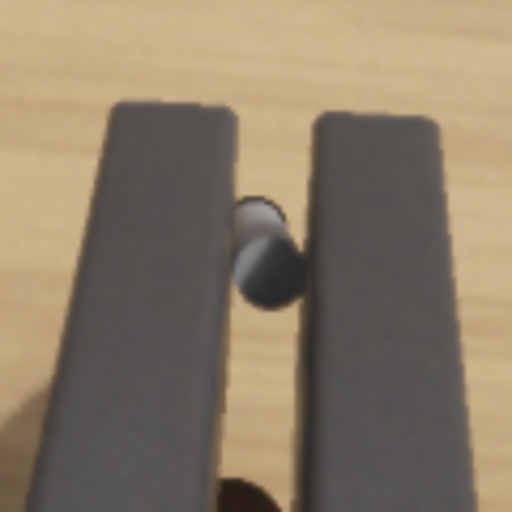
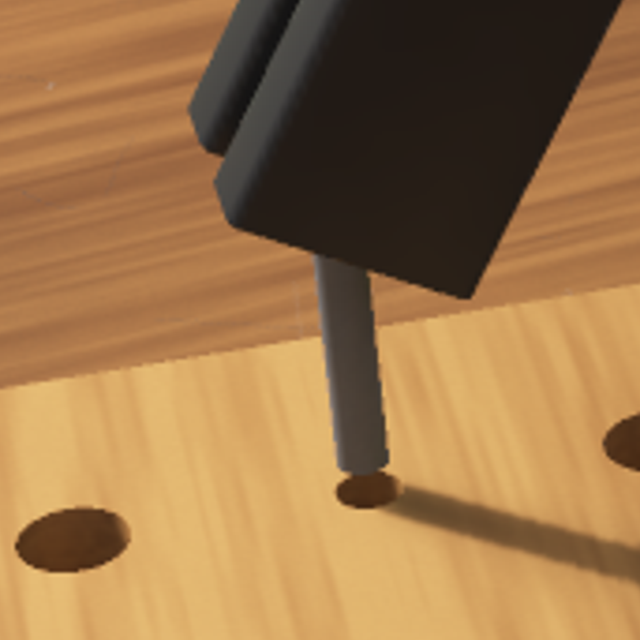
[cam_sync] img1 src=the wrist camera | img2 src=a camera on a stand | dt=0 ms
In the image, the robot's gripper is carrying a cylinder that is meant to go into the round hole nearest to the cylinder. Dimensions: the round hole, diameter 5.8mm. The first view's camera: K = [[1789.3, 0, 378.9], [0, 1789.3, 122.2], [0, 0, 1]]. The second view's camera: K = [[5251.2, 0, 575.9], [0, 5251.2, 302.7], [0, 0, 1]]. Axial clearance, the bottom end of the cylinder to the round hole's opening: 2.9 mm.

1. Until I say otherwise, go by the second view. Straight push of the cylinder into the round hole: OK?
Not yet. Swing the cylinder's rear end 2° to the near side, pivoting on its tip. Then slide it straight in.
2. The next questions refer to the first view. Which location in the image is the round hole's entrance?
[253, 230]
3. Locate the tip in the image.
[255, 230]
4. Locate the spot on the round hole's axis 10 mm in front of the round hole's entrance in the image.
[252, 239]
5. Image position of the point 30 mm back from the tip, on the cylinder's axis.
[267, 264]
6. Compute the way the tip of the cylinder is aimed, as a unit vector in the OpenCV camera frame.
[-0.10, -0.01, 1.00]
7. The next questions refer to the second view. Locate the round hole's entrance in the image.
[369, 490]
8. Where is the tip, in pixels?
[362, 461]
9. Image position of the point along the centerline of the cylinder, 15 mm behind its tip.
[345, 307]
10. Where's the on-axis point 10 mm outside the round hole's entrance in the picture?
[358, 390]
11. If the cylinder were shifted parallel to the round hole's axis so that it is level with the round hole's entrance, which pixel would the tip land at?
[366, 489]
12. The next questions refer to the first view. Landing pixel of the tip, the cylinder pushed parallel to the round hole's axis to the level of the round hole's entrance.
[255, 227]
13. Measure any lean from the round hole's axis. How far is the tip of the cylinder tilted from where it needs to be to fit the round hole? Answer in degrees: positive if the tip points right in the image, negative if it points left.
-2°
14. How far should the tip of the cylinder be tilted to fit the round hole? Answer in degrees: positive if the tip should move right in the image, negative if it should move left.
+2°
